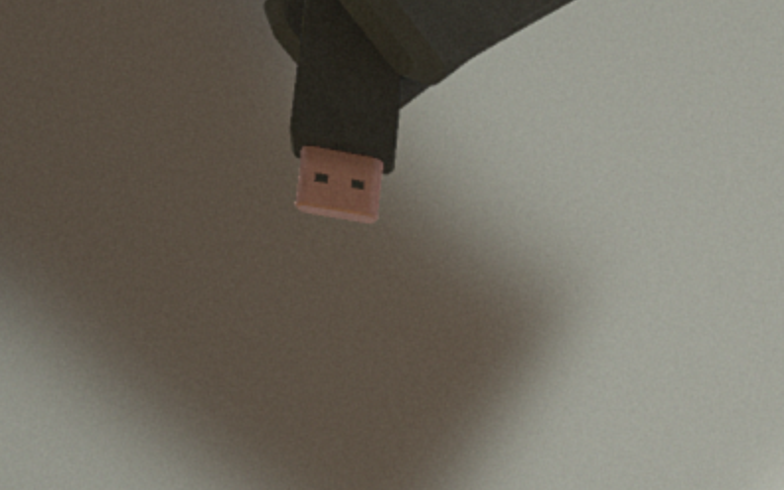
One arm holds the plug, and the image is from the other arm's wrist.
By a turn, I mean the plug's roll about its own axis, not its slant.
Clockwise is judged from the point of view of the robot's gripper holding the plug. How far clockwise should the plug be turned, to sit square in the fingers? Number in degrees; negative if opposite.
-26
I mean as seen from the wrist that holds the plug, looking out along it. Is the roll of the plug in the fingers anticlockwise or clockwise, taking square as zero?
clockwise
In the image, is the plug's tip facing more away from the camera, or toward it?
toward
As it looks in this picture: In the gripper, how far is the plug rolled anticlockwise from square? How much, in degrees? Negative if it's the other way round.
26
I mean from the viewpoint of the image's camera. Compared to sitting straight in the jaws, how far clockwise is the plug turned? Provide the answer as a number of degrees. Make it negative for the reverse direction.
-26
